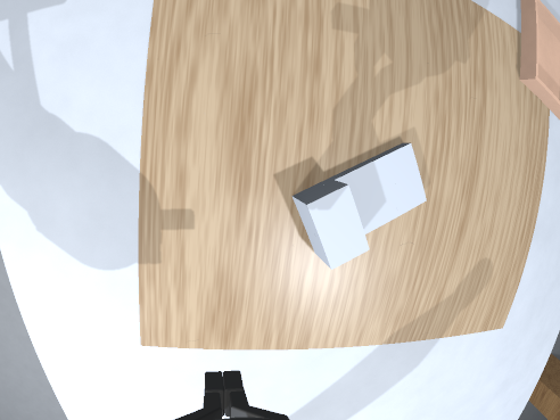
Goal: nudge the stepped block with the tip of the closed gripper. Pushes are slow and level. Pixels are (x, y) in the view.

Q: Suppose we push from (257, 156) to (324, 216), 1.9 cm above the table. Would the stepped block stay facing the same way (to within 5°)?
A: No.
